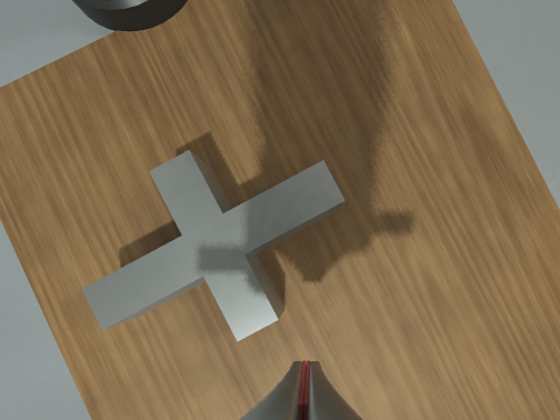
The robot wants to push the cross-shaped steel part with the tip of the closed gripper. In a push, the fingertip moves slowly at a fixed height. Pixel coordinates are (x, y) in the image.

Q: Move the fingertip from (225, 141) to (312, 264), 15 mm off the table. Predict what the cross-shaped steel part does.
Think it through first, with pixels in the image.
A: In the image, it goes mostly down.
The center of mass is at (222, 245).
The push's line passes right of the center of mass.
Pushing down, right of the center of mass, turns it clockwise.
Answer: It slides, and turns clockwise by about 45° (seen from above).
